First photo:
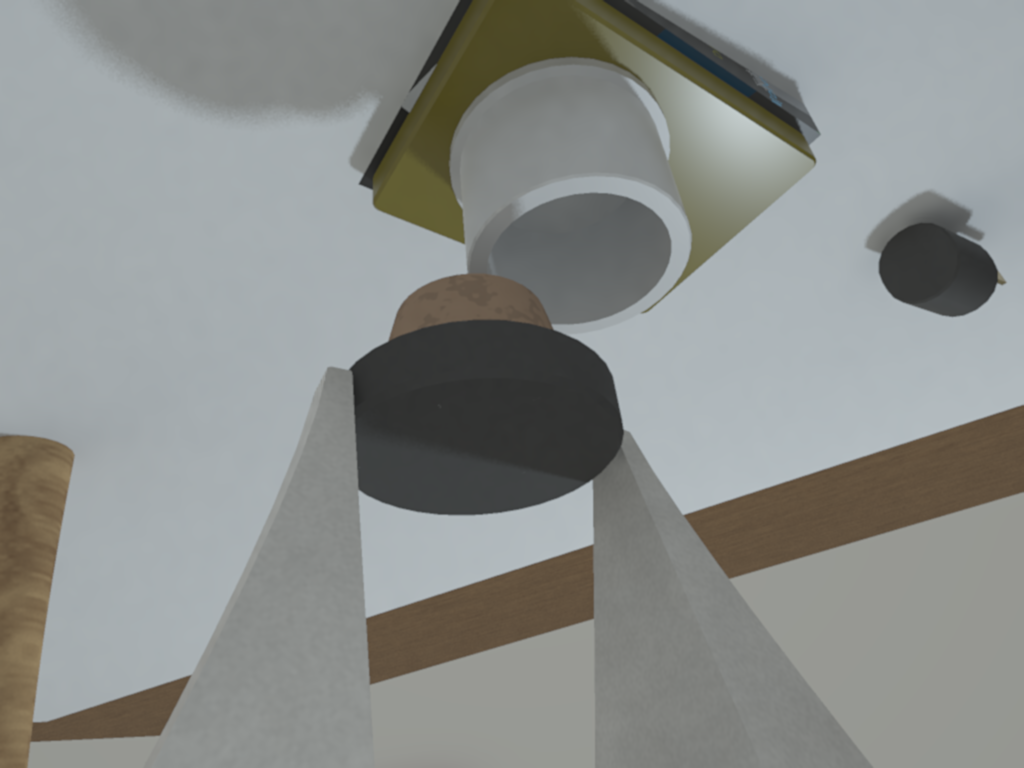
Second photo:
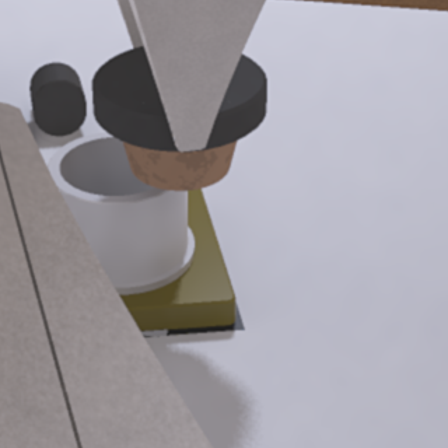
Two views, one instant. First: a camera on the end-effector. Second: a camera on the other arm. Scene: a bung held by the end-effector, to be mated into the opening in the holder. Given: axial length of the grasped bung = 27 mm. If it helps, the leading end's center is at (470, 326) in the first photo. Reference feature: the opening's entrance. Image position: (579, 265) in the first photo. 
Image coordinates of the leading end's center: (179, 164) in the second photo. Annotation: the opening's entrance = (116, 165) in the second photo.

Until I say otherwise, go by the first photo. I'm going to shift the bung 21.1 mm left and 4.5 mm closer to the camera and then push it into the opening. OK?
No. That move goes the wrong way. Move the bung 21.1 mm right and 4.5 mm closer to the camera. Then guide it straight in.
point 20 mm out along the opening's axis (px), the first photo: (596, 353)
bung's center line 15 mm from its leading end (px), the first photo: (475, 393)
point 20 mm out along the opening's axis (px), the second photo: (113, 105)
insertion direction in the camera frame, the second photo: [0.08, 0.90, 0.44]
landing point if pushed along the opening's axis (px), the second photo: (180, 185)
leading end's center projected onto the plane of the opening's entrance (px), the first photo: (468, 297)

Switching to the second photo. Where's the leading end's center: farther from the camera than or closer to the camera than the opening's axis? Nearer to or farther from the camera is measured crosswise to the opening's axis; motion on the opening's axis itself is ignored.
closer
